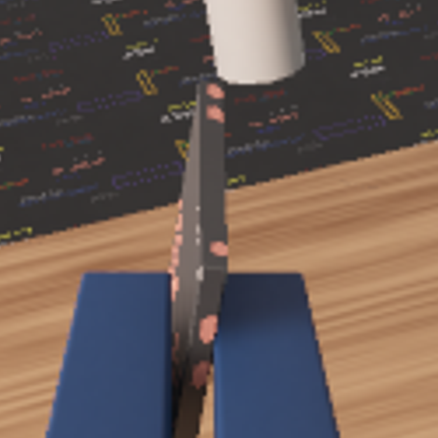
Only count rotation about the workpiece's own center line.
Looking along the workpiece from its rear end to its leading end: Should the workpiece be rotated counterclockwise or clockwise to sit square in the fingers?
counterclockwise
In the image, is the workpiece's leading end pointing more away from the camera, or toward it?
away
